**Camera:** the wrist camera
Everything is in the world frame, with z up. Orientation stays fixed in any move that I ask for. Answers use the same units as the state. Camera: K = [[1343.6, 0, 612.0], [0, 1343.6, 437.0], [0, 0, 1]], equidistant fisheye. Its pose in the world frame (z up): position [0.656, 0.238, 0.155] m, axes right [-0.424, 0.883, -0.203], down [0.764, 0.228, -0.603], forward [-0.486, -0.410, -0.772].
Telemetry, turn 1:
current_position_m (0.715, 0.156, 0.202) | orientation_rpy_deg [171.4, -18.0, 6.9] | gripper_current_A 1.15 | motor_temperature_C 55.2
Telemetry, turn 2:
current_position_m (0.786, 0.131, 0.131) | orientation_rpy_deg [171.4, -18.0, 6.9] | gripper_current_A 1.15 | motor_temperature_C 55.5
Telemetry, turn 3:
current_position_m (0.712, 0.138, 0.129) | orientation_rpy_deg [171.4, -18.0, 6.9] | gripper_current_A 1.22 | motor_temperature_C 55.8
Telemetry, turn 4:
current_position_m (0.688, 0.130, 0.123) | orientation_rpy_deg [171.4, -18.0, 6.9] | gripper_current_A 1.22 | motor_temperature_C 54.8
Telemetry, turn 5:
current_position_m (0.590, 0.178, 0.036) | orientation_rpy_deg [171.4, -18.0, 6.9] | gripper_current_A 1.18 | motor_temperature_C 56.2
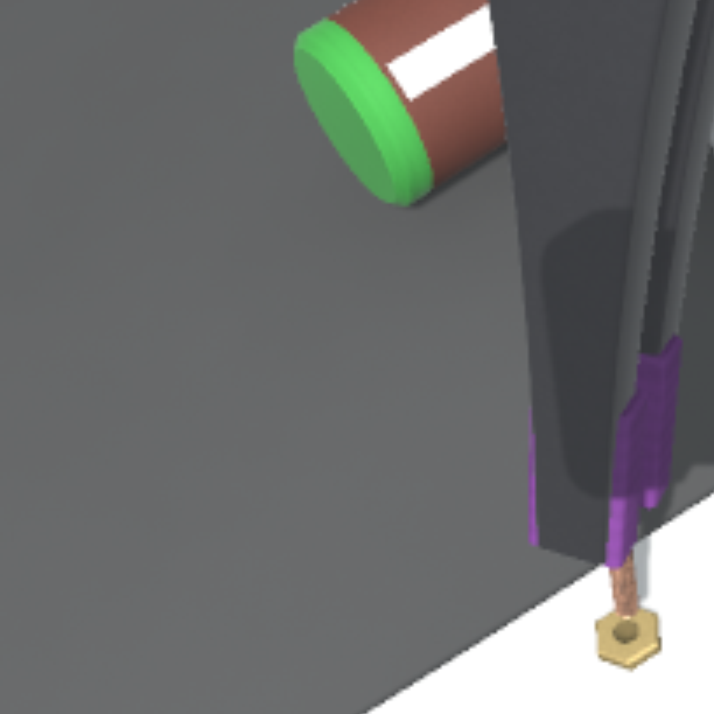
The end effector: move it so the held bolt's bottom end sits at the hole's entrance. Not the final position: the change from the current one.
(0.000, -0.002, -0.007)
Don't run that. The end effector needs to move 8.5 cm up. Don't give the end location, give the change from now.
(0.000, 0.000, 0.085)
